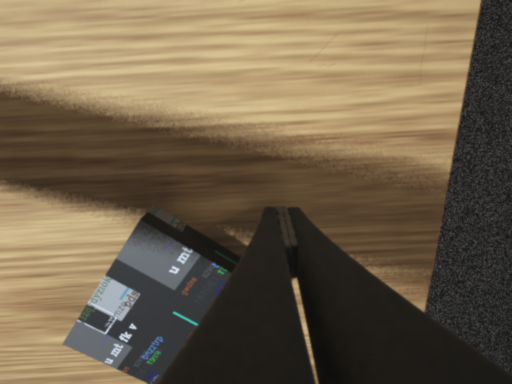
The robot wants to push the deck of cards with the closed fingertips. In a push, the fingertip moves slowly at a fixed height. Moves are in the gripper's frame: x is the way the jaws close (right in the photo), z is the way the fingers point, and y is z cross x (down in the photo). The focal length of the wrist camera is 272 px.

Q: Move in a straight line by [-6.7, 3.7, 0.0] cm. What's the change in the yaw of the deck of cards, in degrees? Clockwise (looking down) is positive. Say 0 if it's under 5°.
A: -18

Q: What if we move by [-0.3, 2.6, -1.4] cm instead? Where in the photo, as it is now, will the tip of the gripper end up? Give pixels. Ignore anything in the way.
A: [277, 281]

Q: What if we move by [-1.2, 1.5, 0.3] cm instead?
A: [257, 242]
